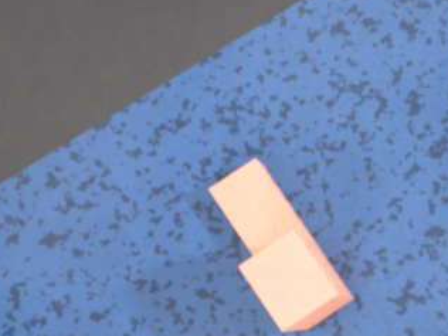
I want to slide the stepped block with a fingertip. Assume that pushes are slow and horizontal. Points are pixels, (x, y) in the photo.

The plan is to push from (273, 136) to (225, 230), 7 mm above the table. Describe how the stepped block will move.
It slides, and turns counterclockwise by about 35° (seen from above).
